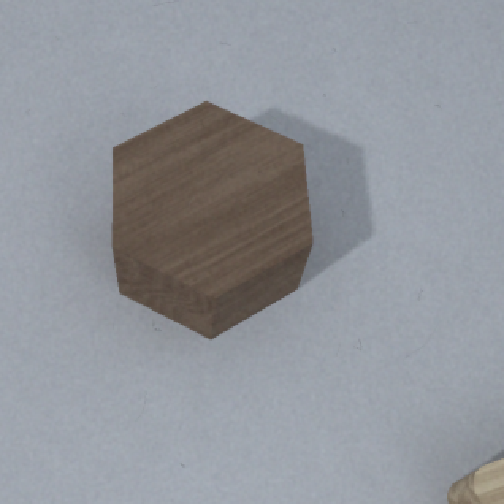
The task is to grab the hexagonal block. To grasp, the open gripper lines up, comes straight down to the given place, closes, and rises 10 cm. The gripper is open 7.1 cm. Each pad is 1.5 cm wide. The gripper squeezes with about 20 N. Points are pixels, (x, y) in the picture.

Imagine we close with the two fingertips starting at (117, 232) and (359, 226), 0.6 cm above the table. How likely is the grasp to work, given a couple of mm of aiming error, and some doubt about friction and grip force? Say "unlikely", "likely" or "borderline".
borderline
